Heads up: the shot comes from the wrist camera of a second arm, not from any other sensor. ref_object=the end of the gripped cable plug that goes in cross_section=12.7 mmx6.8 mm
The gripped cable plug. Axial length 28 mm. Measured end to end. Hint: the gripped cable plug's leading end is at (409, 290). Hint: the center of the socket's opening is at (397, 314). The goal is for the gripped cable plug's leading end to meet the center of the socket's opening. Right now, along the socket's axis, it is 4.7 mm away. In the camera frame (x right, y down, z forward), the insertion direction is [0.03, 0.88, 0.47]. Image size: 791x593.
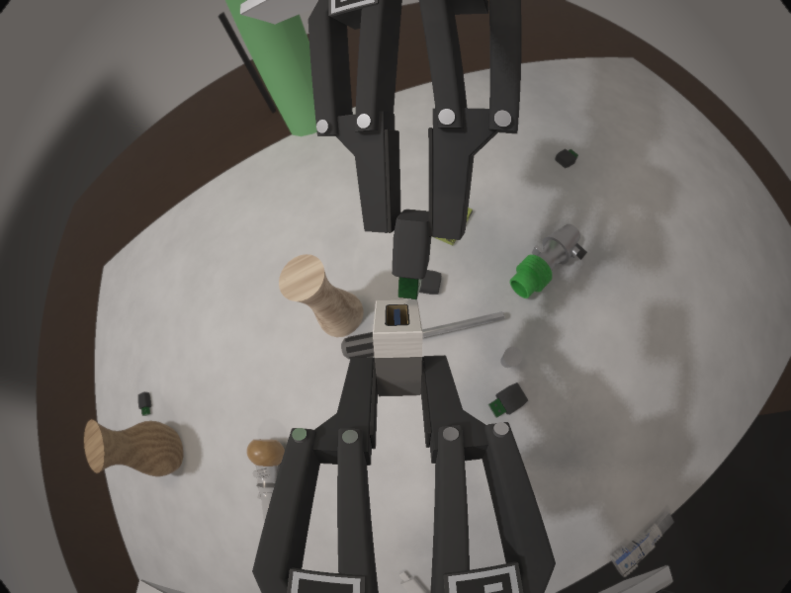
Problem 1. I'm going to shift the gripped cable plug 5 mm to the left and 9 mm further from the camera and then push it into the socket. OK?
Not yet. That move goes the wrong way. Swing the gripped cable plug's back end 4° to the left, pivoting on its tip. Turn it 11° anticlockwise, as seen from its back end. Move the gripped cable plug 5 mm to the left and 9 mm nearer to the camera. Then slide it straight in.
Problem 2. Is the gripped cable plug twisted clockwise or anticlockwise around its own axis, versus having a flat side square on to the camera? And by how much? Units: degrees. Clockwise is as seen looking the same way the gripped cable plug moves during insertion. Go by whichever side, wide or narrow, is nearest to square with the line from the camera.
6° clockwise
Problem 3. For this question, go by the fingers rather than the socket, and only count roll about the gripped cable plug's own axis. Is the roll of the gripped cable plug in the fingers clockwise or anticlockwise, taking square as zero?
anticlockwise
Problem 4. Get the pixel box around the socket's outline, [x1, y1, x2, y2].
[386, 304, 408, 325]
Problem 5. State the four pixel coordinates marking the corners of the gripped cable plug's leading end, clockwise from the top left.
(403, 282), (421, 284), (417, 300), (397, 297)
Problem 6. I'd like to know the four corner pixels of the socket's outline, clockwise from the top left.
(386, 305), (406, 304), (408, 324), (386, 325)
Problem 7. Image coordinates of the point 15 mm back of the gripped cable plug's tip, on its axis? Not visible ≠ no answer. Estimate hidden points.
(412, 251)
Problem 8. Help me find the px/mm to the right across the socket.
2.9
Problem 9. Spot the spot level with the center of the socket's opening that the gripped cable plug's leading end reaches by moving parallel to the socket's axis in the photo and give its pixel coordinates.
(410, 302)
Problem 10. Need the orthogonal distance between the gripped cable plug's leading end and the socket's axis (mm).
10
